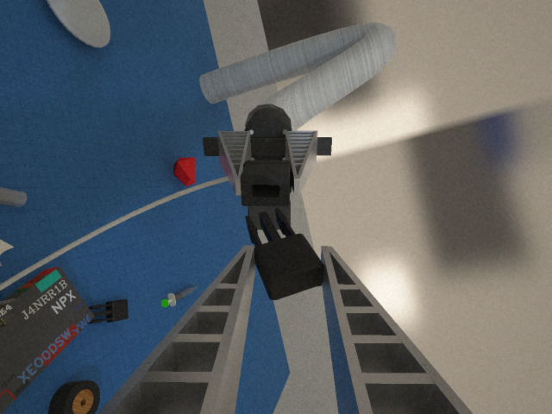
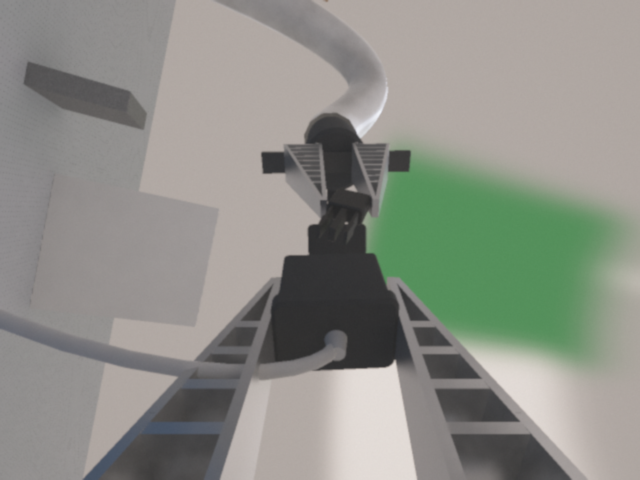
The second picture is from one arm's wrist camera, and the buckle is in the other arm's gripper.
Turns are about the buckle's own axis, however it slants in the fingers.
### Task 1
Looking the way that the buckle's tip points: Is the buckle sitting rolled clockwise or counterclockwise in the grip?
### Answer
Counterclockwise

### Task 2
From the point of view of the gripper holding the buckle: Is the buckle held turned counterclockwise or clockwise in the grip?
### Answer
Counterclockwise
